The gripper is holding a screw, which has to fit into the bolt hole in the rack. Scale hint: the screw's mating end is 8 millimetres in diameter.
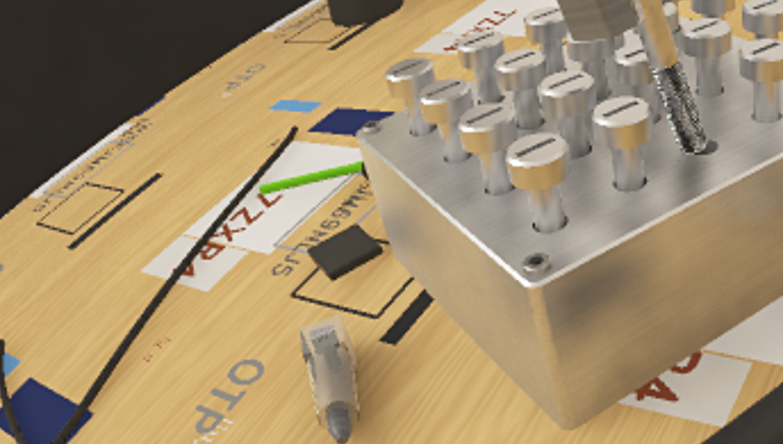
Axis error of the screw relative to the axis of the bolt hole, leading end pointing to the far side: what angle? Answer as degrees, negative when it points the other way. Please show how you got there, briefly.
If it were straight, the screw would be seen about 60° from end-on
It's seen about 52° from end-on
Its top leans 60 - 52 = 8° to the near side, so its leading end points to the far side
=> 8

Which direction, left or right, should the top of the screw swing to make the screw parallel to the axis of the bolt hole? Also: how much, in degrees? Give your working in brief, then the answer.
Leading end at (693, 145)
30 mm back along its center line: (663, 56)
If it were straight, that would be at (686, 44)
The difference has a component of 23.5 px left
At about 3.97 px/mm, that's 23.5 / 3.97 = 5.9 mm
Its top leans asin(5.9 / 30) = 11° that way, so its leading end points right
=> Right, 11°

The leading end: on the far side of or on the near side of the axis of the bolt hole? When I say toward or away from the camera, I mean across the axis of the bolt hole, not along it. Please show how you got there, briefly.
Leading end at (693, 145), bolt hole at (702, 147)
Gap along the axis ≈ 2.5 mm
Pushed straight in, it lands at (694, 153)
Its miss has a component of 5.7 px to the near side
Scale that way ≈ 1.81 px/mm
Offset = 5.7 / 1.81 = 3.1 mm
=> Near side

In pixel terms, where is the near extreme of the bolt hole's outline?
(703, 155)

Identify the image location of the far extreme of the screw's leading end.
(692, 137)

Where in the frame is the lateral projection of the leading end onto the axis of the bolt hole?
(701, 139)
